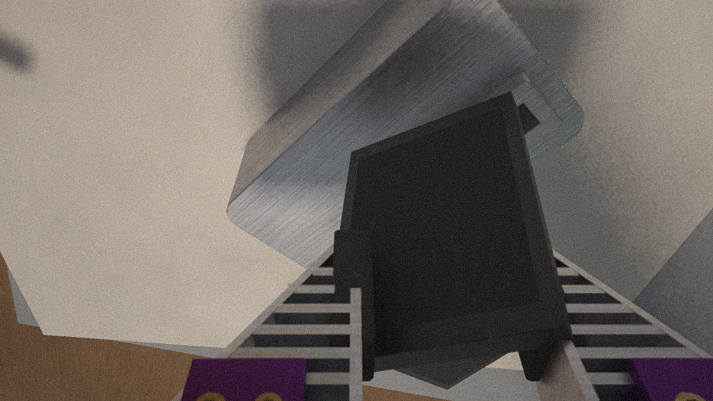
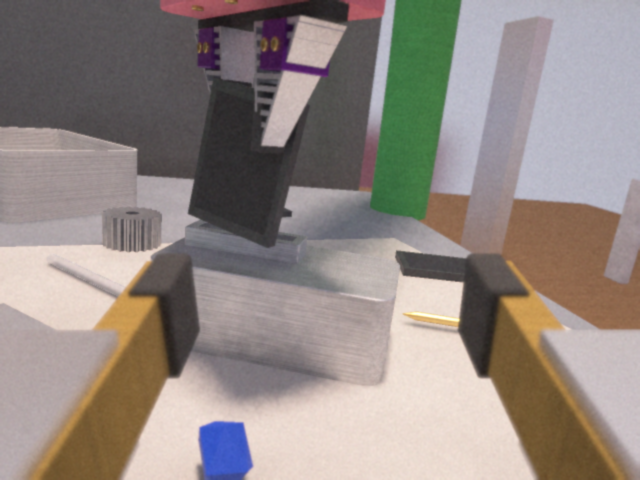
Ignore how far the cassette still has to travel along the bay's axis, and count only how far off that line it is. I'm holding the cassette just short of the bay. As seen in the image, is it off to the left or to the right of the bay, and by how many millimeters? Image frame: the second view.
To the left, 8 mm
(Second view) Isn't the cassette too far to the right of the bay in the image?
No
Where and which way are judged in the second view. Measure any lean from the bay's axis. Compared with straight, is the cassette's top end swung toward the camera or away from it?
The top end is swung toward the camera.
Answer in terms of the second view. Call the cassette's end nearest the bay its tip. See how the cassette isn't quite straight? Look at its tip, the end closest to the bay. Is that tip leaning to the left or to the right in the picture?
Left
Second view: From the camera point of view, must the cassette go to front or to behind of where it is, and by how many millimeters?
To behind, 17 mm
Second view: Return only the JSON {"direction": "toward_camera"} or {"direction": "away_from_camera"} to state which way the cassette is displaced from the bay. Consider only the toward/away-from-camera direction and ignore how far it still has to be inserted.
{"direction": "toward_camera"}
